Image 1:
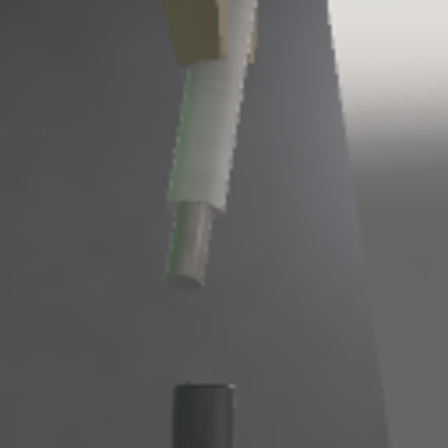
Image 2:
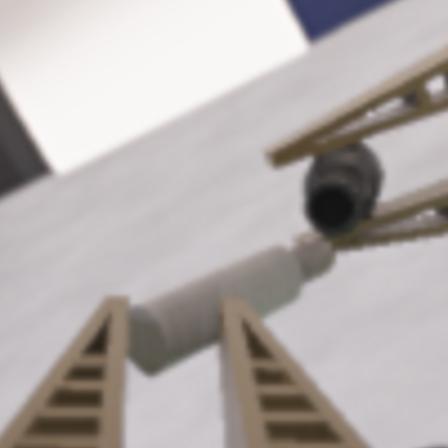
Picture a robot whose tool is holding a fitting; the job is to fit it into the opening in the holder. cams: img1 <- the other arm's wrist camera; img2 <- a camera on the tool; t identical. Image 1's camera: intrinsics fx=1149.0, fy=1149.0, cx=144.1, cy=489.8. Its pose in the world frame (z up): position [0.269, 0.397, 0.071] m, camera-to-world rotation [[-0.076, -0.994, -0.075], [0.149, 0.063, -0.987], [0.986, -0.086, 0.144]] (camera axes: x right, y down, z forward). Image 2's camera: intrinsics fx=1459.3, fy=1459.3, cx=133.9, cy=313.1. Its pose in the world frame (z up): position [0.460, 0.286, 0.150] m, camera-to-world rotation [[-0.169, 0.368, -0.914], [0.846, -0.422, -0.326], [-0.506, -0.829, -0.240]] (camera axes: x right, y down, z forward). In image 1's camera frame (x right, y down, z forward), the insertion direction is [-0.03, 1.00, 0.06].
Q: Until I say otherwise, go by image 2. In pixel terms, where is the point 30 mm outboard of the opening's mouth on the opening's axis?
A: (308, 263)
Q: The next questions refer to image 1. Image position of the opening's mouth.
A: (204, 384)
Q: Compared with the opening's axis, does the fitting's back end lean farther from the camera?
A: Yes
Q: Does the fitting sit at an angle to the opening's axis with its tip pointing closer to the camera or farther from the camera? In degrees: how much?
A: Closer, 17°
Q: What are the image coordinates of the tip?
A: (183, 282)
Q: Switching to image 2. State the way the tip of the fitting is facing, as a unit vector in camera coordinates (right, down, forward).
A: [0.52, -0.23, 0.82]
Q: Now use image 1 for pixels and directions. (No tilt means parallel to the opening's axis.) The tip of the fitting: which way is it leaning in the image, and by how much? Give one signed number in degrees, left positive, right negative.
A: 7°
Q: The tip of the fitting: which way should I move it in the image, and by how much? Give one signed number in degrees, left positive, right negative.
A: -7°
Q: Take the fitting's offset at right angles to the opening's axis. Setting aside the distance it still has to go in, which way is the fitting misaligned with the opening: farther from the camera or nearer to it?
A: Farther
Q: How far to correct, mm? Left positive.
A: -3.1 mm
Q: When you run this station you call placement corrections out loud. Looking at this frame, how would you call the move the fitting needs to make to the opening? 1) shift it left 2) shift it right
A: 2
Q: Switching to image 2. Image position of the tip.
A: (318, 256)
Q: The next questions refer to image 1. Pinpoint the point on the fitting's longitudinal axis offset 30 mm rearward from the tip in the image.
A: (214, 81)
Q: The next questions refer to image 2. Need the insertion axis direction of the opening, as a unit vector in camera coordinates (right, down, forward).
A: [0.22, -0.28, 0.93]
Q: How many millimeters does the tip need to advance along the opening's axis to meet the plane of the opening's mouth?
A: 13.2 mm
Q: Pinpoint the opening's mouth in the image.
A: (332, 208)
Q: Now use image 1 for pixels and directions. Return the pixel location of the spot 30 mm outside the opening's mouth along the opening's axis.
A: (211, 150)
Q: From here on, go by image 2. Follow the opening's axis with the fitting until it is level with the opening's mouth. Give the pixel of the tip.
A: (328, 232)
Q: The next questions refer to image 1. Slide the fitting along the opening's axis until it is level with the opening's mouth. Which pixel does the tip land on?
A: (180, 384)
